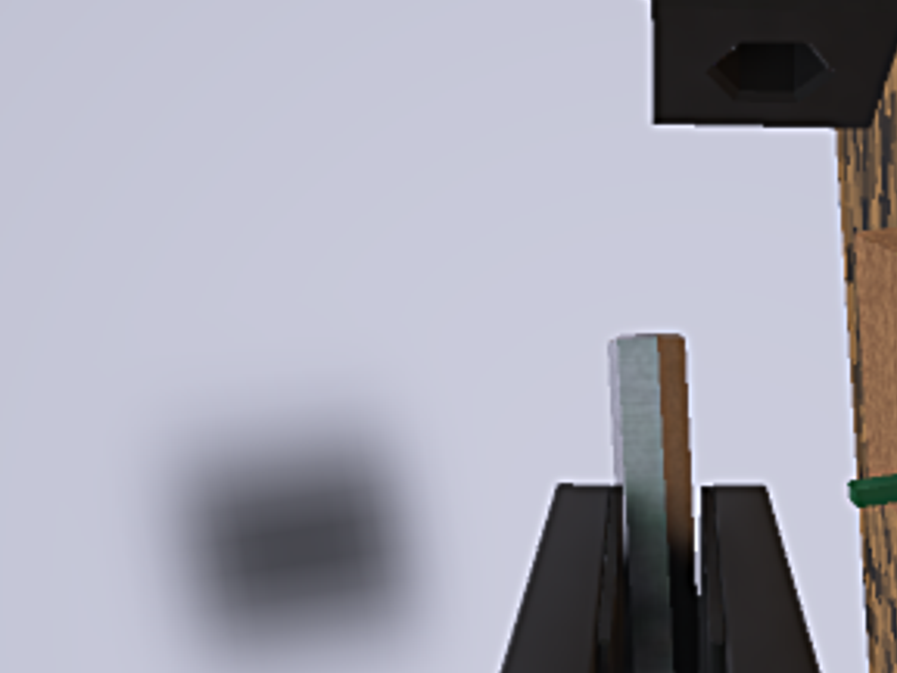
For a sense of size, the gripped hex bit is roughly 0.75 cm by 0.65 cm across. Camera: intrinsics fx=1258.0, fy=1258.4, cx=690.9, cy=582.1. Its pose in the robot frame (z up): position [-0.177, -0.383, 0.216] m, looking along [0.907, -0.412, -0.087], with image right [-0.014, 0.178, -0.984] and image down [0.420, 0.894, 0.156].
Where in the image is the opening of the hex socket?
(770, 73)
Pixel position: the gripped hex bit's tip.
(645, 336)
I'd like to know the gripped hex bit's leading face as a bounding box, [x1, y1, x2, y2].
[613, 332, 678, 340]
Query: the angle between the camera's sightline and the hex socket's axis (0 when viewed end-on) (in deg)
60.7 degrees
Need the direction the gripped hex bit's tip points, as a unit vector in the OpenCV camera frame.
[-0.05, -0.99, -0.09]
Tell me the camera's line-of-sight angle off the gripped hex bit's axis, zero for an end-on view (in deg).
84.3 degrees
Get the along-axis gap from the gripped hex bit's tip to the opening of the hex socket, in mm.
10.6 mm
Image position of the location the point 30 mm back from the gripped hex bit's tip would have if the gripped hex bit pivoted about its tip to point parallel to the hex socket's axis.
(640, 659)
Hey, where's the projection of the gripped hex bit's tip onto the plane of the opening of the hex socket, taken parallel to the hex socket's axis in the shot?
(647, 227)
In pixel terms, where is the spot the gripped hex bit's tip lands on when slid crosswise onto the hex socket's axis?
(770, 213)
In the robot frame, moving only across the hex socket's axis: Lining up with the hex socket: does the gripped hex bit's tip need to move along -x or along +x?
-x
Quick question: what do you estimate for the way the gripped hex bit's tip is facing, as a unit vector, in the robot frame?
[-0.50, -0.86, -0.10]
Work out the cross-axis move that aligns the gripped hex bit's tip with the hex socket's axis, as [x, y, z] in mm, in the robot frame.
[-26.4, 10.0, -7.8]
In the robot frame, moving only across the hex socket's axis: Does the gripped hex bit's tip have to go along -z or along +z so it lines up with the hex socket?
-z
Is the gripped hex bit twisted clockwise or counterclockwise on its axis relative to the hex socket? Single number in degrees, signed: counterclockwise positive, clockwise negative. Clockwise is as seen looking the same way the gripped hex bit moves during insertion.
+14.2
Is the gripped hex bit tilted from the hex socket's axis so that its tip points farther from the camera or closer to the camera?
closer
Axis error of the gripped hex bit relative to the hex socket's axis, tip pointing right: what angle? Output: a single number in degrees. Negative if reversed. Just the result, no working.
-3.3
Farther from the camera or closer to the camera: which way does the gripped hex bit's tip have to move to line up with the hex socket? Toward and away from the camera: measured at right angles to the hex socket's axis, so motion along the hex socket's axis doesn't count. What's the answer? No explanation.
closer
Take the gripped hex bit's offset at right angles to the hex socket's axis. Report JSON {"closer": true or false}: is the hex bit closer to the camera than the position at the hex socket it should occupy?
{"closer": false}
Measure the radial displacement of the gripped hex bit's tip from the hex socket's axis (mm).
29.3 mm
